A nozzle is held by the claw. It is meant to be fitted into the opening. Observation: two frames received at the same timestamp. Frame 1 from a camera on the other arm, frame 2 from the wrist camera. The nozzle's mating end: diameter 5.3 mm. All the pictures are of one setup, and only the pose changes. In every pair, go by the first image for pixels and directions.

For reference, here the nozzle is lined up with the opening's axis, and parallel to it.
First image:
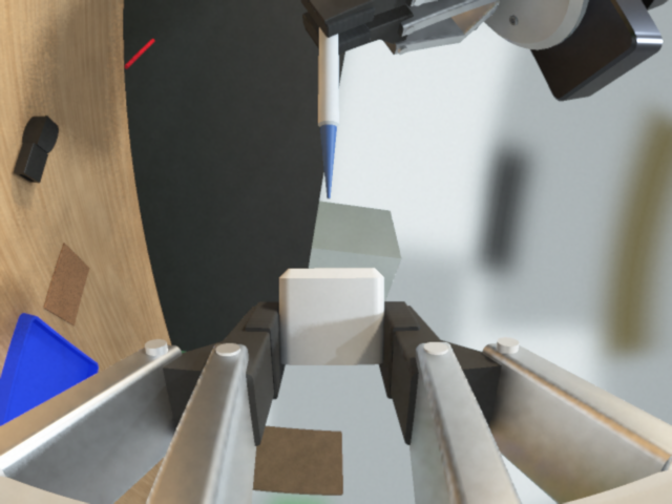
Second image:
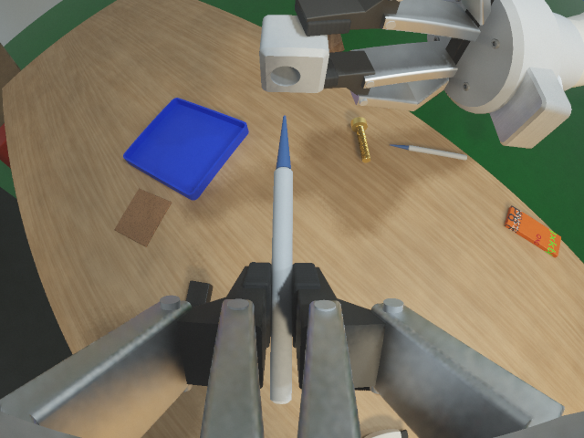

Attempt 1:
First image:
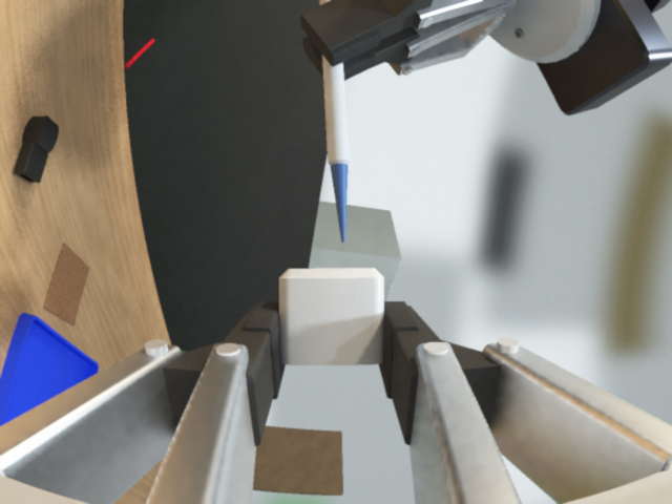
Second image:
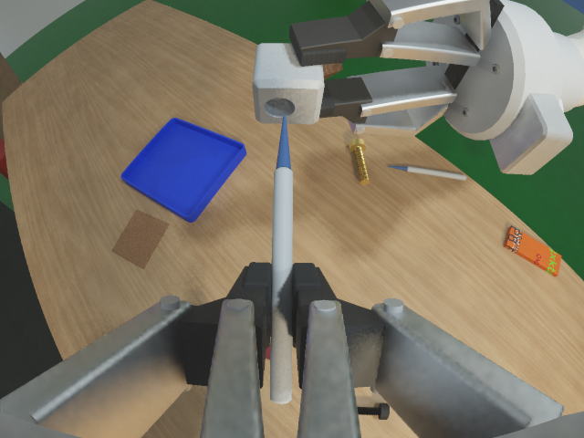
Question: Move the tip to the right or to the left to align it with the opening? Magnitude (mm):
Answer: left, 4.2 mm
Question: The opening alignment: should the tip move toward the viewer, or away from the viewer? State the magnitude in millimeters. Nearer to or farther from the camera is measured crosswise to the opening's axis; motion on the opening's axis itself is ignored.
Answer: away, 2.0 mm
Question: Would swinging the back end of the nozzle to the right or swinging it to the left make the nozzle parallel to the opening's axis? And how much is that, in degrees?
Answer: right, 3°

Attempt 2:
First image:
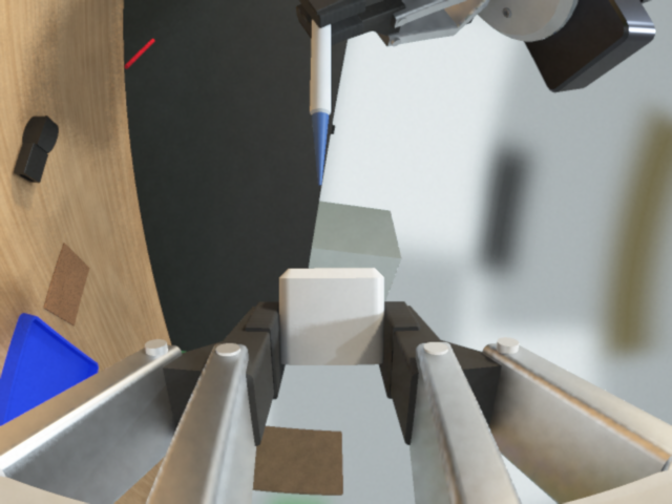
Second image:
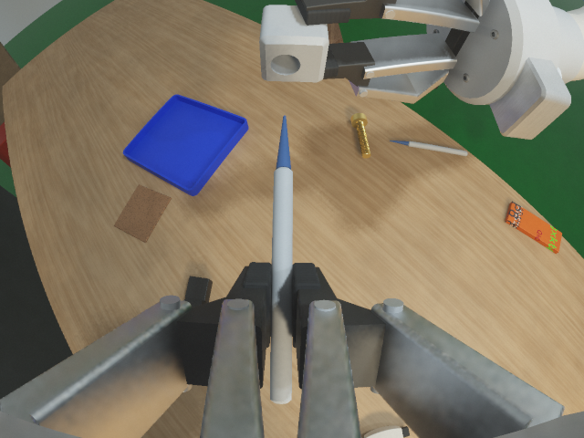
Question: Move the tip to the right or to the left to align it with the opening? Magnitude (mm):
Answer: right, 2.6 mm
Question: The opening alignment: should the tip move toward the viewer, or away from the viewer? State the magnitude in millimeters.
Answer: away, 0.1 mm
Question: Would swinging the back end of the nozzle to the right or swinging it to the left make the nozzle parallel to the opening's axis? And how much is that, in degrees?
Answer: 0°

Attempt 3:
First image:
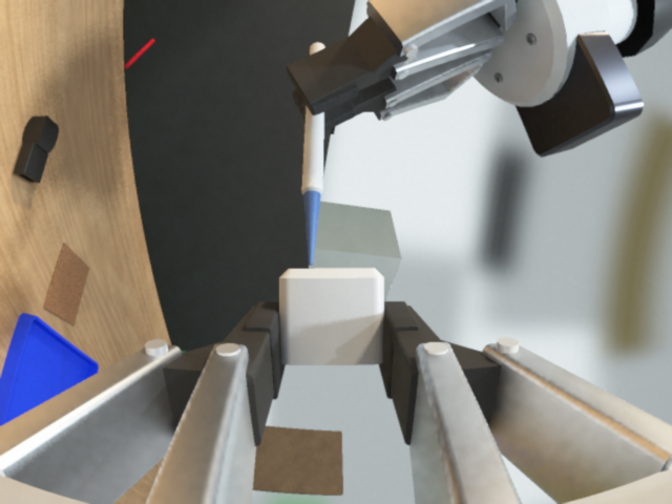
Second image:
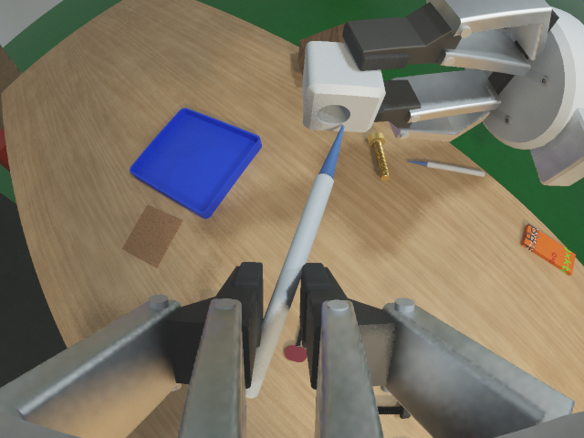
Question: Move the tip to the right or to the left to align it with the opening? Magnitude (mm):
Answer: right, 5.2 mm
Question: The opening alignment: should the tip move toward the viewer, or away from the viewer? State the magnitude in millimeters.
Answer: away, 4.1 mm
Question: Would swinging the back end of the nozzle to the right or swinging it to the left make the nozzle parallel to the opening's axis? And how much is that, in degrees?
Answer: left, 1°

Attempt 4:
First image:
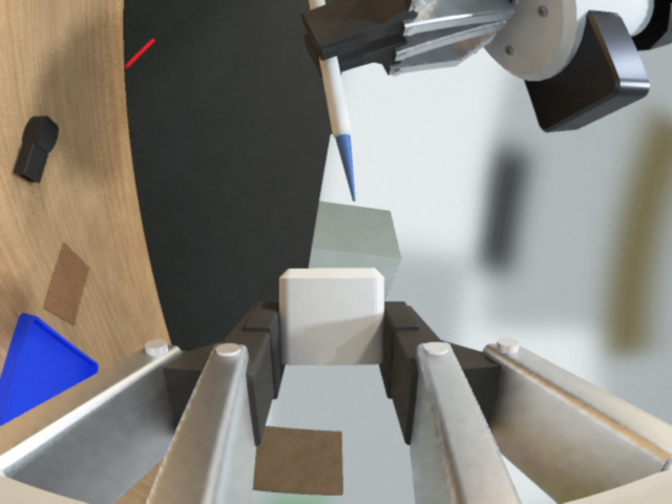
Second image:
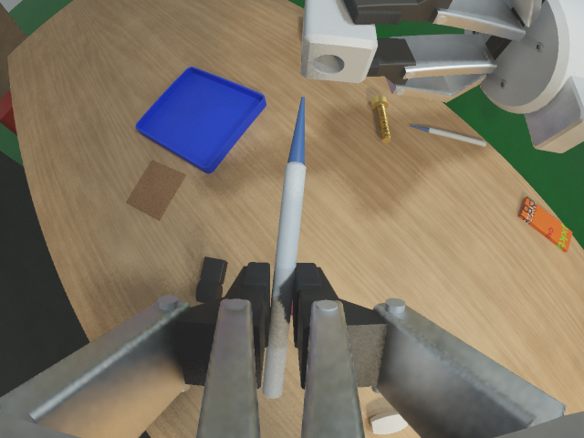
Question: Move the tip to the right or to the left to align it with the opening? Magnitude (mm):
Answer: left, 7.8 mm
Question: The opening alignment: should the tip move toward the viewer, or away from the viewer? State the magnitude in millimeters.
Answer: toward, 9.8 mm
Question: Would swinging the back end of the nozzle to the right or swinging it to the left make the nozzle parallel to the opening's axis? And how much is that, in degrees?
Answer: right, 9°

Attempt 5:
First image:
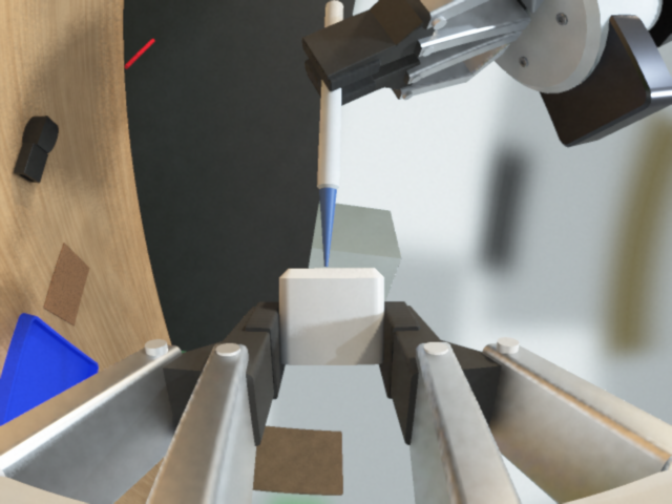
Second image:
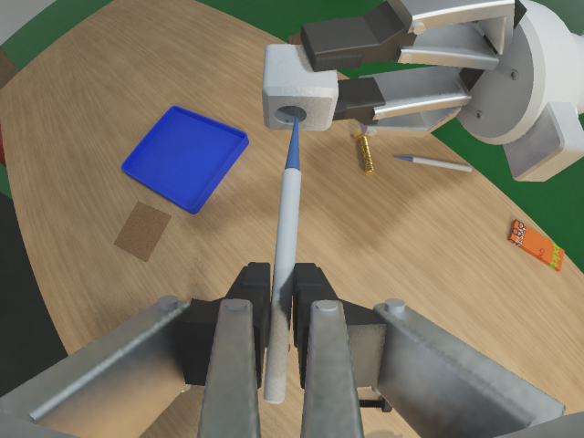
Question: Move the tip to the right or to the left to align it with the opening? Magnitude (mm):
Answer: right, 0.8 mm
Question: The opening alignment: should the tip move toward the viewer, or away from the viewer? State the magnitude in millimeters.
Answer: away, 2.3 mm
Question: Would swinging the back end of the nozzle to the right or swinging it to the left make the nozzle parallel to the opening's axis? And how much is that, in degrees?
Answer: left, 2°
